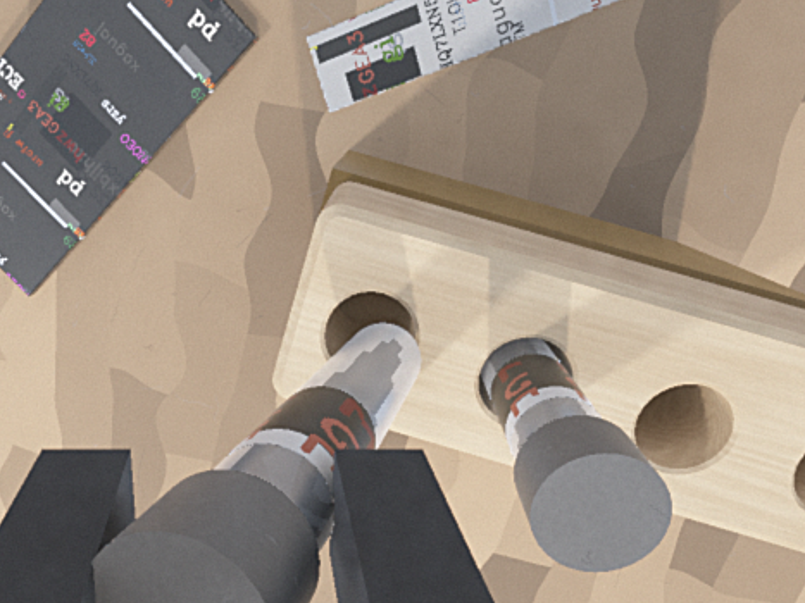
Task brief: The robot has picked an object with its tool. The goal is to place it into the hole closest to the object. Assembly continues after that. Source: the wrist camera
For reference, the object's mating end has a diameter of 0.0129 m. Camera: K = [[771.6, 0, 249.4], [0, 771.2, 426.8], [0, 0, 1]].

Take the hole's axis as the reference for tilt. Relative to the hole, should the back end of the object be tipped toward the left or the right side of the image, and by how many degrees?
Toward the right side, 10 degrees

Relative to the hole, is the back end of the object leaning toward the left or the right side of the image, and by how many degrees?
Toward the left side, 10 degrees

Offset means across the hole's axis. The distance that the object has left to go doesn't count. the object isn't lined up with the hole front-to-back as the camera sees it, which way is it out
back, away from the camera

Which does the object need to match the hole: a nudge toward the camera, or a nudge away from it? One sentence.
It needs a nudge toward the camera.

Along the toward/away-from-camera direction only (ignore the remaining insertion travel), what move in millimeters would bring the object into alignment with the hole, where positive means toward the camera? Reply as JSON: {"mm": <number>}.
{"mm": 3.4}

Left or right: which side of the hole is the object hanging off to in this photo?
right

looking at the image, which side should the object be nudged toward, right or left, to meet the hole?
left

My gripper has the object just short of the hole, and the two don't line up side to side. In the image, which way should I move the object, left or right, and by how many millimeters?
Left, 2.6 mm

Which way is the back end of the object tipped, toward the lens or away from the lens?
Toward the lens

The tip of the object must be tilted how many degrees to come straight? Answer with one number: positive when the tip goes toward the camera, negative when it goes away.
+4°
